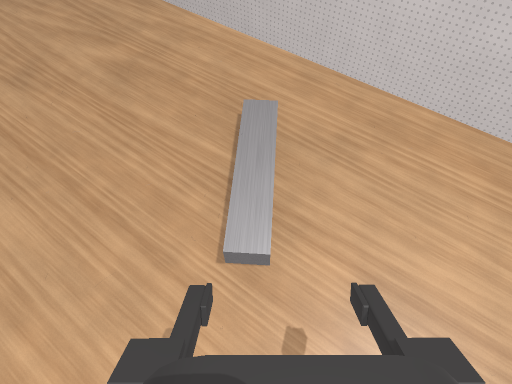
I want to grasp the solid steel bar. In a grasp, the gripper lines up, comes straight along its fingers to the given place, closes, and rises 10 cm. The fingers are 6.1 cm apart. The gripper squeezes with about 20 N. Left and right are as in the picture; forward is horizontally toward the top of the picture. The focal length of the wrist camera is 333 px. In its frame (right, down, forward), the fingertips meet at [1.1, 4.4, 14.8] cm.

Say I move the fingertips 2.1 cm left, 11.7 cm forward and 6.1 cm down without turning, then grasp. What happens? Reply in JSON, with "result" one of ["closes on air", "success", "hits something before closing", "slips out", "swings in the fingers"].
{"result": "success"}
